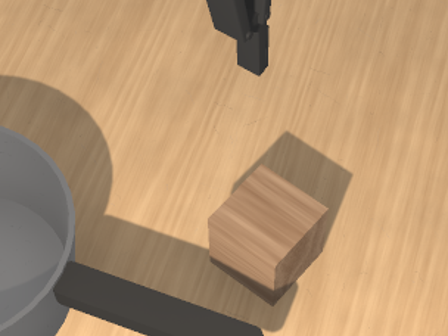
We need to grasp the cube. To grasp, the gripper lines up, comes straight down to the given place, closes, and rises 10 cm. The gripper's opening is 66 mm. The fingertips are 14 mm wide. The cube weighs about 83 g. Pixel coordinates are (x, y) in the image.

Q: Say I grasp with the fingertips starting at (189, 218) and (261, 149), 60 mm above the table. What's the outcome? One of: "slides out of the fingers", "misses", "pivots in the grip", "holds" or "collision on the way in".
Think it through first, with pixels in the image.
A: Way in: clear.
Between the pads: nothing. They close 9 mm short of it.
Answer: misses
